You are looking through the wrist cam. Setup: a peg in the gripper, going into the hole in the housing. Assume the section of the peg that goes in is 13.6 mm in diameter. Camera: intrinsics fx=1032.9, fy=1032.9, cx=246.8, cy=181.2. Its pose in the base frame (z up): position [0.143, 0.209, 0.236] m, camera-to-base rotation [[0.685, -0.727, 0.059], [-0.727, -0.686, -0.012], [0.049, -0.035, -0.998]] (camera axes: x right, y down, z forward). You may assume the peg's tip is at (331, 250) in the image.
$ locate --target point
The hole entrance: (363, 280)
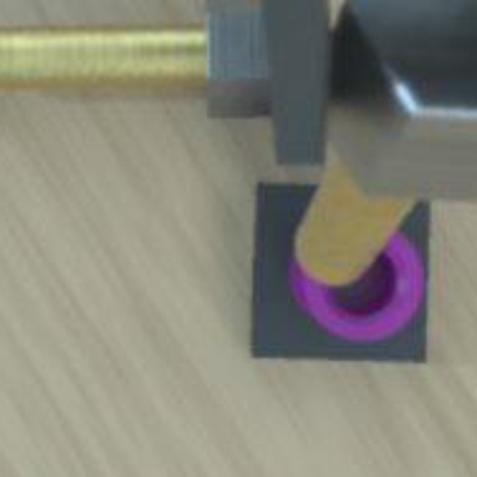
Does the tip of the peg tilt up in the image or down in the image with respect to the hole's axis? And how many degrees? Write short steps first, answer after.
Tip at (331, 250)
50 mm back along its center line: (404, 127)
If it were straight, that would be at (383, 263)
The difference has a component of 136.5 px up in the image
At about 7.78 px/mm, that's 136.5 / 7.78 = 17.5 mm
Its back end leans asin(17.5 / 50) = 20° that way, so its tip points down in the image
Final answer: Down, 20°
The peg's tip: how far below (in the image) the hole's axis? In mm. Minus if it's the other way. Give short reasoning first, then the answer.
Tip at (331, 250), hole at (363, 280)
Gap along the axis ≈ 17.6 mm
Pushed straight in, it lands at (319, 247)
Its miss has a component of 33.2 px up in the image
Scale that way ≈ 5.22 px/mm
Offset = 33.2 / 5.22 = 6.4 mm
Final answer: -6.4
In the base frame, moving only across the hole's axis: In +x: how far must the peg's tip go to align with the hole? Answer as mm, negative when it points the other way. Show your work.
Move right ≈ 8.5 mm, along [0.69, -0.73, 0.00]
Move down in the image ≈ 6.4 mm, along [-0.73, -0.69, 0.00]
x: 8.5 × 0.69 + 6.4 × -0.73 = 1.2 mm
Final answer: 1.2
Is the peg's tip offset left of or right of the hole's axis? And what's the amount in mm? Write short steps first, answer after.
Tip at (331, 250), hole at (363, 280)
Gap along the axis ≈ 17.6 mm
Pushed straight in, it lands at (319, 247)
Its miss has a component of 44.0 px left
Scale that way ≈ 5.18 px/mm
Offset = 44.0 / 5.18 = 8.5 mm
Final answer: Left, 8.5 mm
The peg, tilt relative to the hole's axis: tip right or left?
Left
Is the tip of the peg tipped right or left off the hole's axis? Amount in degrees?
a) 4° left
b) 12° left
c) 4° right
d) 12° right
a
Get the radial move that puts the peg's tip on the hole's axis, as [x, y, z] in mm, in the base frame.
[1.2, -10.5, 0.0]
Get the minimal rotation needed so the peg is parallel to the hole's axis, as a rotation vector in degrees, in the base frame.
[11, -18, 0]
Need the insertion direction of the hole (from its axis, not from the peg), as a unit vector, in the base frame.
[0.00, 0.00, -1.00]
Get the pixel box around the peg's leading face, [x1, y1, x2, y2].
[303, 223, 360, 278]
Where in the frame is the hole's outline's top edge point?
(363, 244)
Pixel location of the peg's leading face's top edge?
(329, 223)
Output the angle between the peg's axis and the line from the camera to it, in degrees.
22°
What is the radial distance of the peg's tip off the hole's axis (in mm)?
10.6 mm
